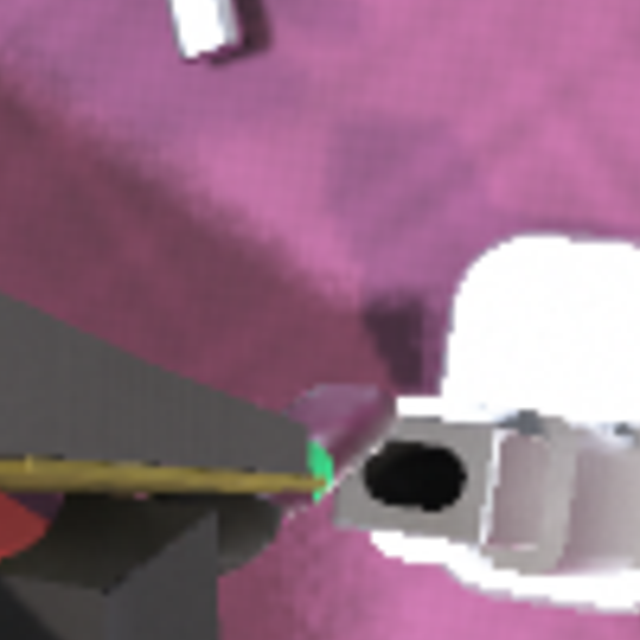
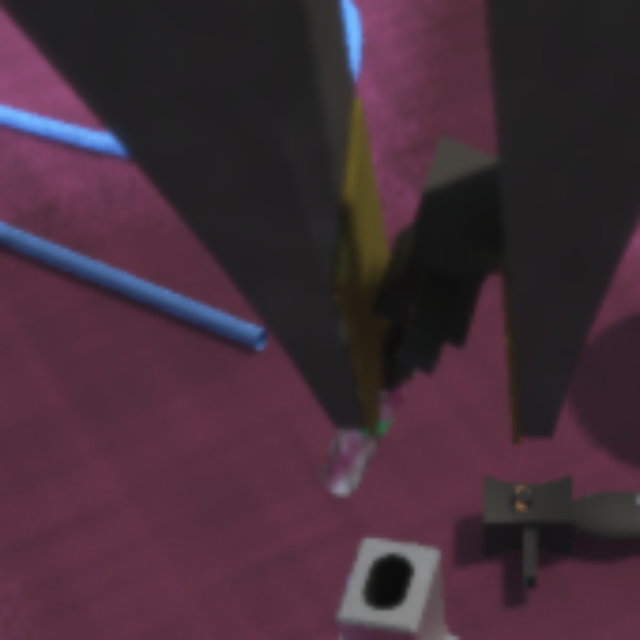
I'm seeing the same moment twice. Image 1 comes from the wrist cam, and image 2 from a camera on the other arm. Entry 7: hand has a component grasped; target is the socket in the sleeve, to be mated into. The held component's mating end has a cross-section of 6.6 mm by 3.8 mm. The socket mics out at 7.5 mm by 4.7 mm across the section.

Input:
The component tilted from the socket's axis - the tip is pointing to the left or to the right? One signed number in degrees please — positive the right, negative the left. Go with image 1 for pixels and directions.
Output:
8

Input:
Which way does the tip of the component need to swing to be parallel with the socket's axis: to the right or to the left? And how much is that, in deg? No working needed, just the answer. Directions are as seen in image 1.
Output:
8° left
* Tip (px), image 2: (343, 467)
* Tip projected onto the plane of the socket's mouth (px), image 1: (420, 428)
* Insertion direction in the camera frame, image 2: [0.02, 0.58, 0.82]
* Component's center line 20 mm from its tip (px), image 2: (398, 354)
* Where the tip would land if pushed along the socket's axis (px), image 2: (357, 576)
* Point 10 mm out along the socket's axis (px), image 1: (376, 469)
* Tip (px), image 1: (355, 412)
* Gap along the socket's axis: 17.1 mm

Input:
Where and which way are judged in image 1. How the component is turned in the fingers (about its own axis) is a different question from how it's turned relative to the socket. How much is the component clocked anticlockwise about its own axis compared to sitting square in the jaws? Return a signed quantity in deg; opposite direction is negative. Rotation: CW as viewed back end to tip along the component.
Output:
-9
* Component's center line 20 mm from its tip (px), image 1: (220, 511)

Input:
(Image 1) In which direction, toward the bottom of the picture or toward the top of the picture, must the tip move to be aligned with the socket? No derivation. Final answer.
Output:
Down

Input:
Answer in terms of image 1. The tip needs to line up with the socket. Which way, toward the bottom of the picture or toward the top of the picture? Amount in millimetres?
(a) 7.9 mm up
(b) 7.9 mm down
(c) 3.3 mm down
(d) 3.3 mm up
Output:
c
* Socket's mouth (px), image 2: (388, 581)

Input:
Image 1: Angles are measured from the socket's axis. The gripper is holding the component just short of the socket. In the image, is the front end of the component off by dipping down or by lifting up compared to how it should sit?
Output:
up

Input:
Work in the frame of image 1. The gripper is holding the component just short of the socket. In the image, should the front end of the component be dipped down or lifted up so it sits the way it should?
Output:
down
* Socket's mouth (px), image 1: (413, 475)

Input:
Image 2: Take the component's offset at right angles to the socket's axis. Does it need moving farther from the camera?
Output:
No.

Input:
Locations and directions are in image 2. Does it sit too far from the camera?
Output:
Yes.

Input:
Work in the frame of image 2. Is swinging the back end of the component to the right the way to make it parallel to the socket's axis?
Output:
No

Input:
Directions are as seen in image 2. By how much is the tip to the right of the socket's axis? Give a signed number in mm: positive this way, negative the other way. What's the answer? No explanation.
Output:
-3.1

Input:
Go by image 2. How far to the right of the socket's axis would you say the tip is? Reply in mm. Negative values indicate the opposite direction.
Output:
-3.1
